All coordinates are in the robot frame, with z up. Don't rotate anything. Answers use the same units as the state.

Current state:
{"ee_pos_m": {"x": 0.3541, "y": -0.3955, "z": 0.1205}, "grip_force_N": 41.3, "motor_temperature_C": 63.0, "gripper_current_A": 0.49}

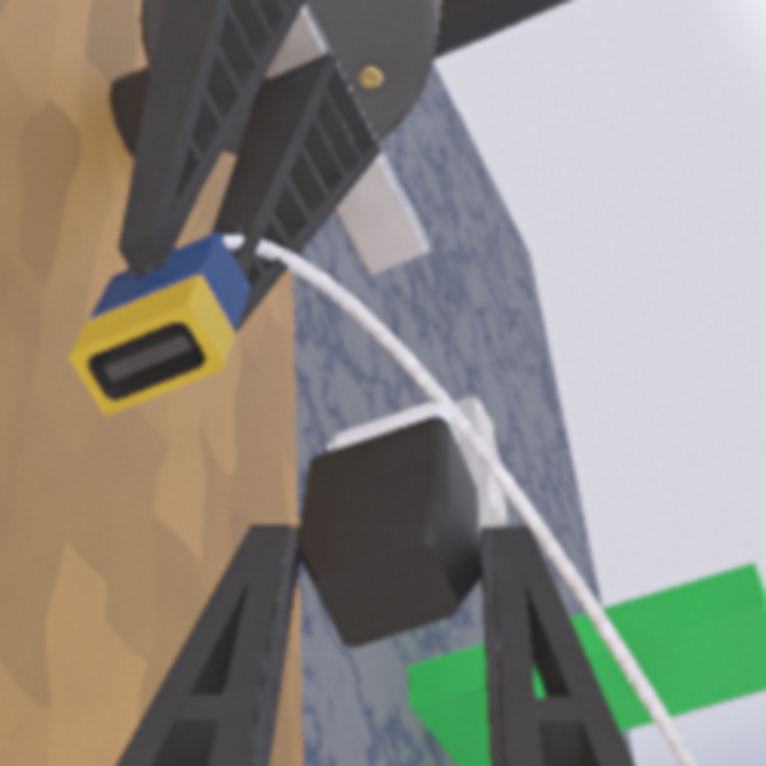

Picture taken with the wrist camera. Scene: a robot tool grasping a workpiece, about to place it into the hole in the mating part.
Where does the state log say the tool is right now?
{"x": 0.3541, "y": -0.3955, "z": 0.1205}
